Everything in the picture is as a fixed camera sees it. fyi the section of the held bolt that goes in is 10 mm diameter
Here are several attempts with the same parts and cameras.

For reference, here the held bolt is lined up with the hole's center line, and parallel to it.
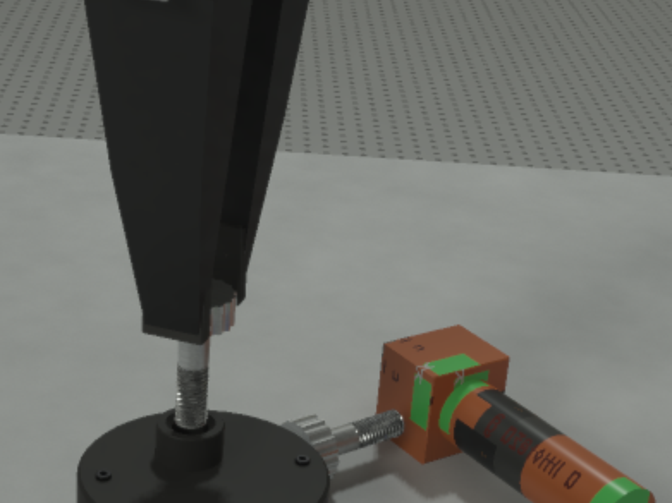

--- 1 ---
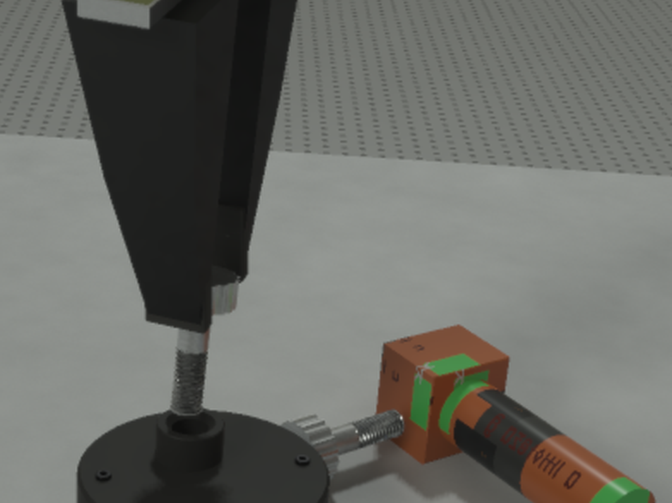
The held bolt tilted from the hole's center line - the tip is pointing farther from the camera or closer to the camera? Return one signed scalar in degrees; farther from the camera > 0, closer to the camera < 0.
-7

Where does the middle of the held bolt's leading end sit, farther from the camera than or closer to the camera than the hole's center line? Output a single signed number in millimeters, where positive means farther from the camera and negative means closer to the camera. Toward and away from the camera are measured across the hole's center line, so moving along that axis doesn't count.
+0.6

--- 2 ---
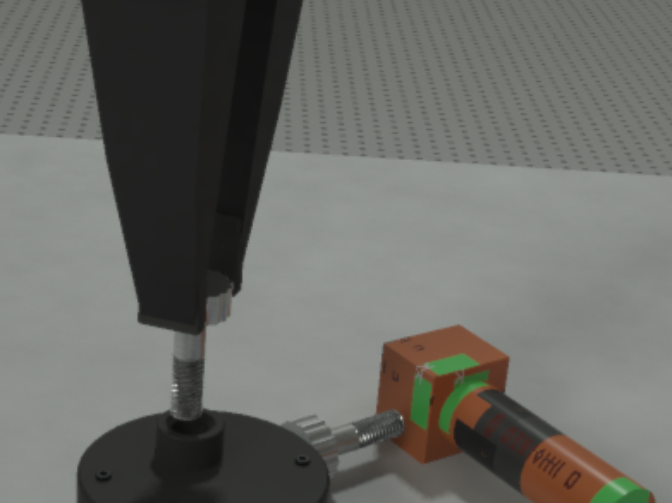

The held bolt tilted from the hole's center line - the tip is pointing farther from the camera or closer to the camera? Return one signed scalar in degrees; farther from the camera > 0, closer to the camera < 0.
-1

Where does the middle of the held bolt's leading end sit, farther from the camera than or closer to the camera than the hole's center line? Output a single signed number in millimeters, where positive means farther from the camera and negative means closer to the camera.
+0.6

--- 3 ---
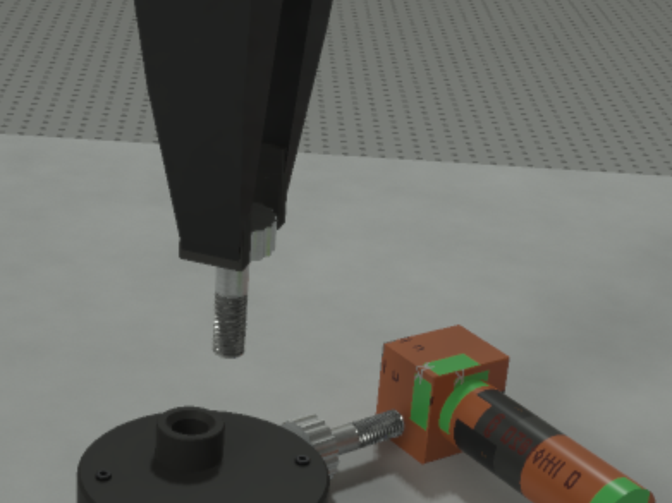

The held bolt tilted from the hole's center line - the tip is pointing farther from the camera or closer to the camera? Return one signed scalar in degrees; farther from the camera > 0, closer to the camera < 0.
+3

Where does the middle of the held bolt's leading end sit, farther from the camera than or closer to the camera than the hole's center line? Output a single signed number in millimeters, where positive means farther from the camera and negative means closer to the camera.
-9.4

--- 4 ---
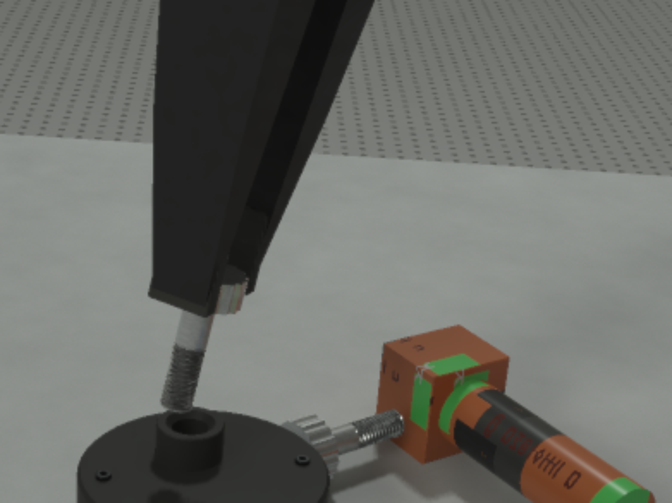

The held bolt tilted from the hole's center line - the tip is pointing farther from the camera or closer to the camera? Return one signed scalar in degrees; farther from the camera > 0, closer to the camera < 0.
-6

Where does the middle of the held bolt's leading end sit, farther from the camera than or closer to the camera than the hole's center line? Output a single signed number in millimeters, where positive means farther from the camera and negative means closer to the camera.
-10.1

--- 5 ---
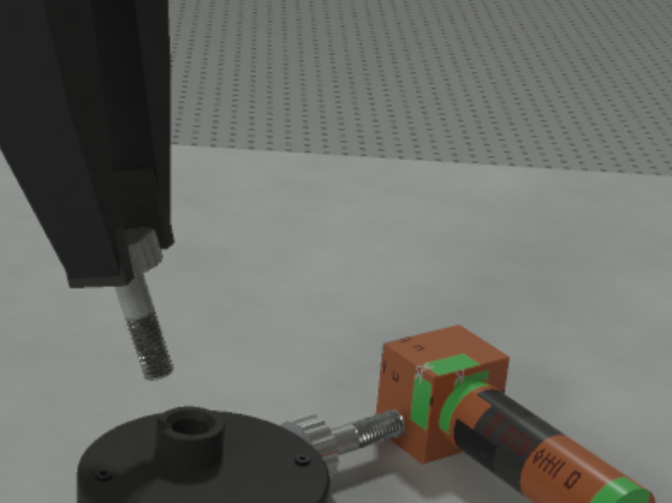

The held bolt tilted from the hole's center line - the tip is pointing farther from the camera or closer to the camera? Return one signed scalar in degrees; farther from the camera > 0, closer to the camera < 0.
-8

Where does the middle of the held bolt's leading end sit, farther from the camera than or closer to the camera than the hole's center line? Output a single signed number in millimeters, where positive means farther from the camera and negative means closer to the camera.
+6.5

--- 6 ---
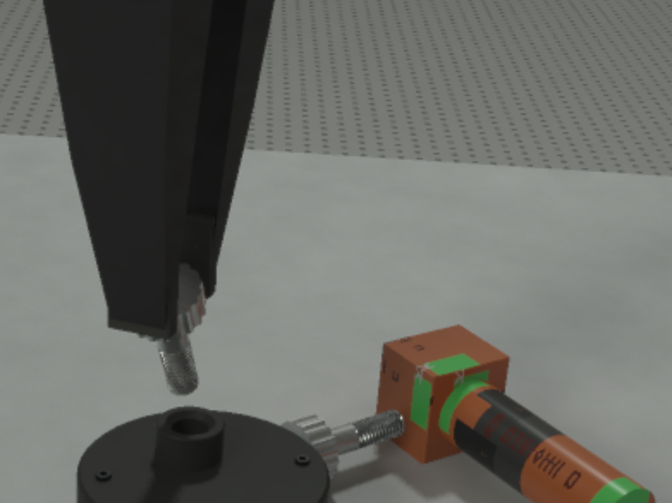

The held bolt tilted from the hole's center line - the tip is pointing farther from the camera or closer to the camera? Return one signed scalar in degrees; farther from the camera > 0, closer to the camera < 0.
+24

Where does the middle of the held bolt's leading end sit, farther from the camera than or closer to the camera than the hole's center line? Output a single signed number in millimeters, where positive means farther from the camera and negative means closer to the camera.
+4.8
